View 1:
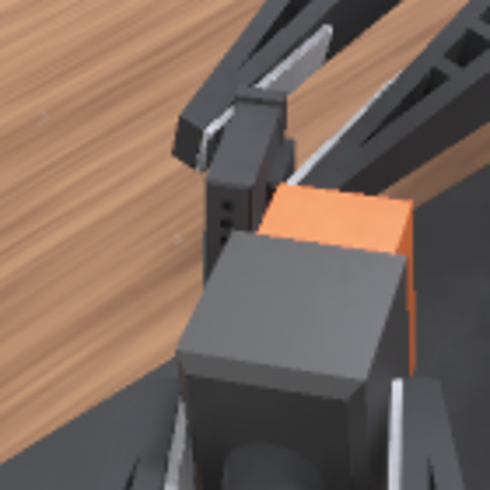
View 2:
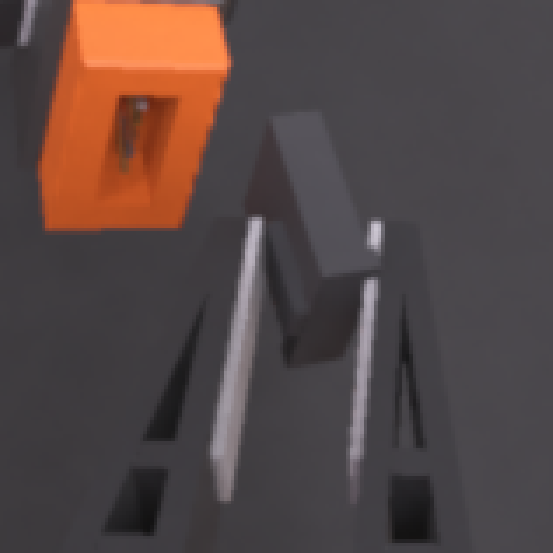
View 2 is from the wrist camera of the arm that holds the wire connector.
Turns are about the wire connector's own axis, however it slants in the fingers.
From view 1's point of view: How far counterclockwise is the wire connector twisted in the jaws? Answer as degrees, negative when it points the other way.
16

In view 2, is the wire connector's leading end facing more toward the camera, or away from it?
Away
